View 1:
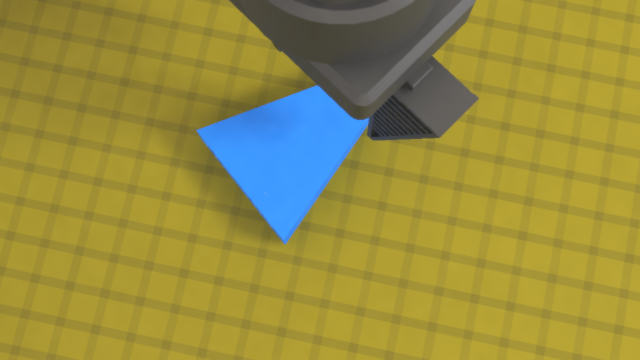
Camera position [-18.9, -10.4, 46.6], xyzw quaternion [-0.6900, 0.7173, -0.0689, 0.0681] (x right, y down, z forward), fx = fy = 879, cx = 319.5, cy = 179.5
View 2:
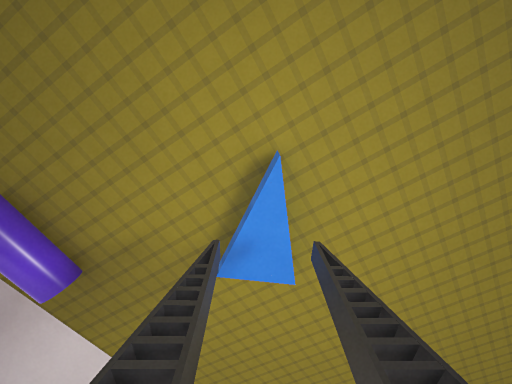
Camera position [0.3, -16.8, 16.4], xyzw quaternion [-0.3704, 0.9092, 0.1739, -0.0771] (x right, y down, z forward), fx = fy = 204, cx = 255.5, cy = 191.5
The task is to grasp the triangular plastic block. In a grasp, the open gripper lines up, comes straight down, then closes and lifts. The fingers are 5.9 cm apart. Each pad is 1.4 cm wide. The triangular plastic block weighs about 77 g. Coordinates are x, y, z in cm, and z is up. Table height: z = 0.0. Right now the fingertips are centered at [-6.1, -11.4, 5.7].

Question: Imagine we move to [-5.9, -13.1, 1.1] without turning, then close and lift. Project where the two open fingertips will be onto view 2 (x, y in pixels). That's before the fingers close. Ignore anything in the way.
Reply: [239, 200] and [310, 201]

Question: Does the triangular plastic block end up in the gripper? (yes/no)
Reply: yes
